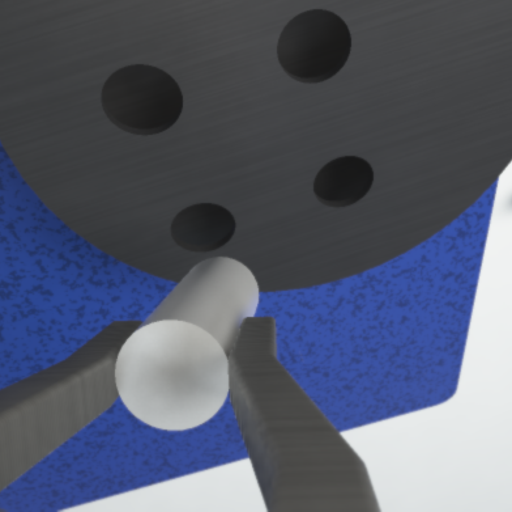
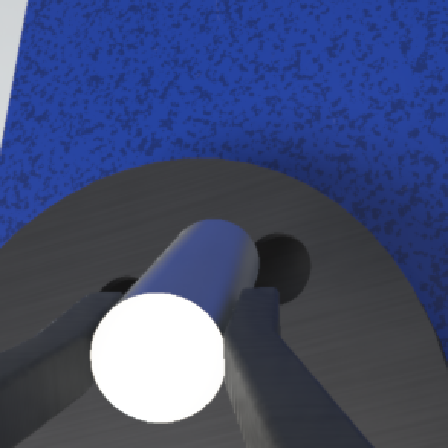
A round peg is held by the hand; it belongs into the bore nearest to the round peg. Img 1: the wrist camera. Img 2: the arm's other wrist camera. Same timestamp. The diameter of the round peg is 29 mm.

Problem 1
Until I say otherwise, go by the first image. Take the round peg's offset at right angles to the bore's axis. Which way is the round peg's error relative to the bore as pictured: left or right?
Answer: Right
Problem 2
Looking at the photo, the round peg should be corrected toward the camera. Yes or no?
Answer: No
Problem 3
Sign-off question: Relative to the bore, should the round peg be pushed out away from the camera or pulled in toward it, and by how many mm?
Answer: Out away from the camera, 10 mm
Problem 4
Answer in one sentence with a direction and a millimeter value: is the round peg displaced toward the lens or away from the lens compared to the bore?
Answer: It is displaced 10 mm toward the lens.
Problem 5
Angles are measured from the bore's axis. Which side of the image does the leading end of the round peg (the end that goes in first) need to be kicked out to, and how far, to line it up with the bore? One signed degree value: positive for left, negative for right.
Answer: 13°
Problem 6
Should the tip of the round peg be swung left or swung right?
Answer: It should be swung left.
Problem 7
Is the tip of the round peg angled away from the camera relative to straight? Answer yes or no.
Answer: yes
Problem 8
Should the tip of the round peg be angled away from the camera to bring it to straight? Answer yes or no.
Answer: no
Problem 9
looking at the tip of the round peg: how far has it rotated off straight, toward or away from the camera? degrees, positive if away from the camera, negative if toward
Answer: +32°
